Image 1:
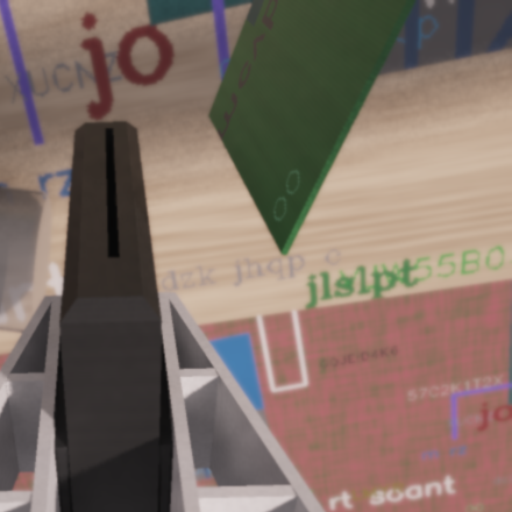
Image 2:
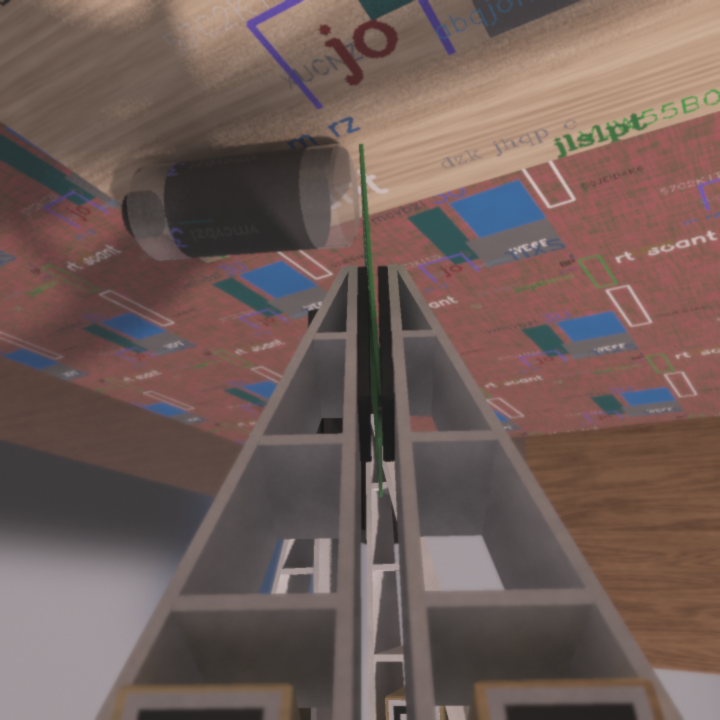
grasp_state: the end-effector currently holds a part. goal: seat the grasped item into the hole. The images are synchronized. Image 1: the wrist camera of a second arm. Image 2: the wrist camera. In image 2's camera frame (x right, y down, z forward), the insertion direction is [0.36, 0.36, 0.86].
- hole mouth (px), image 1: (111, 181)
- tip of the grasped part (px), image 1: (239, 173)
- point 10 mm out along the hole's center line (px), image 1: (109, 117)
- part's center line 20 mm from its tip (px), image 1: (300, 33)
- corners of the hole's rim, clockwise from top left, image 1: (105, 129), (113, 129), (119, 255), (107, 255)
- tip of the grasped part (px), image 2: (374, 409)
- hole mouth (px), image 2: (322, 395)
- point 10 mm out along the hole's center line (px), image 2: (309, 385)
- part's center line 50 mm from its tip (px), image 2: (372, 340)
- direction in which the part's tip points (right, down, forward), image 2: [0.03, 0.39, 0.92]
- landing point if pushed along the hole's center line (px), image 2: (378, 412)
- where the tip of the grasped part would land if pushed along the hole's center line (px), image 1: (237, 197)
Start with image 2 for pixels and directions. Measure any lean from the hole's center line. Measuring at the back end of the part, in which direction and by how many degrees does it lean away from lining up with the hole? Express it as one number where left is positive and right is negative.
-19°
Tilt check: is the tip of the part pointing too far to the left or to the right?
left
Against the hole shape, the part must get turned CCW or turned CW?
CW
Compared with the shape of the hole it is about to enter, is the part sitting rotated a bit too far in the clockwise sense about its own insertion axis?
No
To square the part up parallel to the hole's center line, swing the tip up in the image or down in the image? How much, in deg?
up, 1°
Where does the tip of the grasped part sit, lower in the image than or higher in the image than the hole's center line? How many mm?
lower, 7.9 mm
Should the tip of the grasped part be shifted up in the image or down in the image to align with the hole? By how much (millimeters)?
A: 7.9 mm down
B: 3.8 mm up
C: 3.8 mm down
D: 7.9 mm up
D
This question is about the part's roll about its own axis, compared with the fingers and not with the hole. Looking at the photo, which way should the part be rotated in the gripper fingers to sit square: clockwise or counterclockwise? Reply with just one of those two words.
clockwise
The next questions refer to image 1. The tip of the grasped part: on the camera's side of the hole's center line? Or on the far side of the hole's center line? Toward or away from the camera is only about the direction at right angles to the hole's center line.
camera's side
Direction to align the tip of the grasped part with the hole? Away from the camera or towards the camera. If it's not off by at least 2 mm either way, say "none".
away
